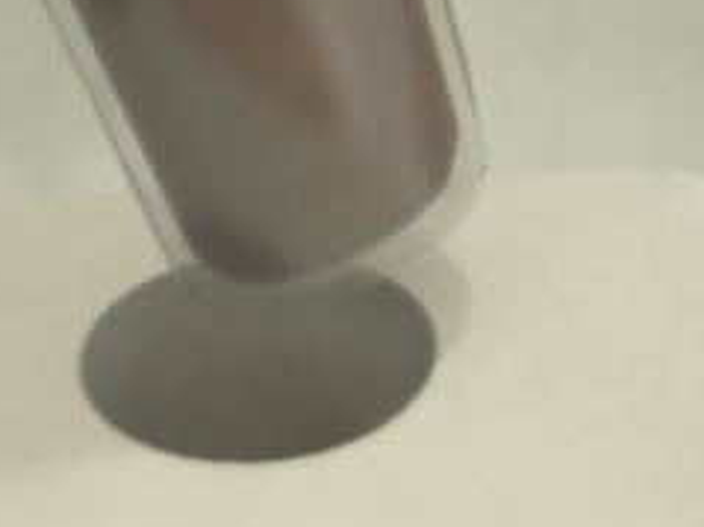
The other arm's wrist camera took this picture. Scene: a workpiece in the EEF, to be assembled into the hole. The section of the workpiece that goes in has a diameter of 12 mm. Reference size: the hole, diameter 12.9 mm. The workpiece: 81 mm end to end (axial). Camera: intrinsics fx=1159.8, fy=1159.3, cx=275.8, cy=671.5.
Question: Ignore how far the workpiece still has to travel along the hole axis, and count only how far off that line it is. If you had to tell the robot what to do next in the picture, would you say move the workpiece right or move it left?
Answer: I'd say move it left.
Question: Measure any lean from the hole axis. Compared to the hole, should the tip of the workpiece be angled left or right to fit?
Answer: Left.
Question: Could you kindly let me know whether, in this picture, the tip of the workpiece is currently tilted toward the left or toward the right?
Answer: The tip is tilted toward the right.
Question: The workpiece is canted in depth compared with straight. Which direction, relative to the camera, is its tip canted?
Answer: Toward the camera
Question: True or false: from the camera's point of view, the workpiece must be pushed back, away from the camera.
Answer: False
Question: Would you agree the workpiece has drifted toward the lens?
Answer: No
